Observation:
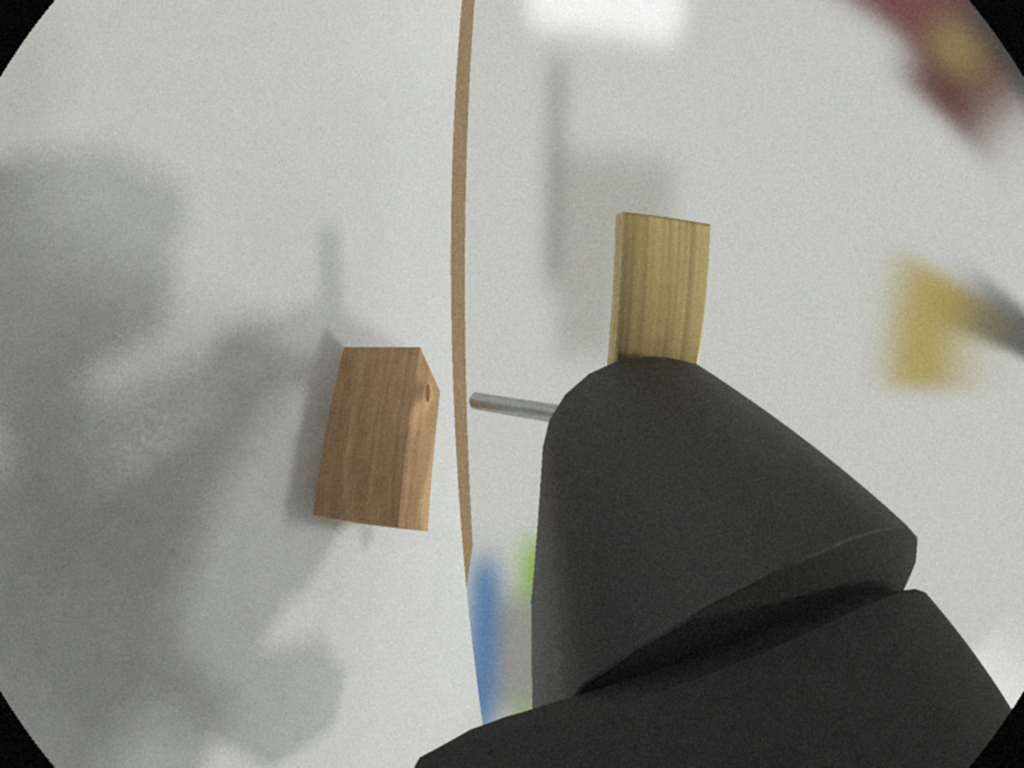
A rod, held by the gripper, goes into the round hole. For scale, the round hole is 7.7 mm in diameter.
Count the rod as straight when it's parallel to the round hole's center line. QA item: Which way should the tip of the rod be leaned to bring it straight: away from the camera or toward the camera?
The tip should be leaned 19° toward the camera.

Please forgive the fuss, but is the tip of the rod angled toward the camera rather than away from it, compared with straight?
No

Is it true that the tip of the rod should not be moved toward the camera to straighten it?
No

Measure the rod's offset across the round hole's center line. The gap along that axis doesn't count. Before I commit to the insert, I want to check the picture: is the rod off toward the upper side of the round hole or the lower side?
It's off toward the lower side in the picture.

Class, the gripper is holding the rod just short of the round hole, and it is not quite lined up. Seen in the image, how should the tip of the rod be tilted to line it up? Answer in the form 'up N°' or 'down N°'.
down 7°
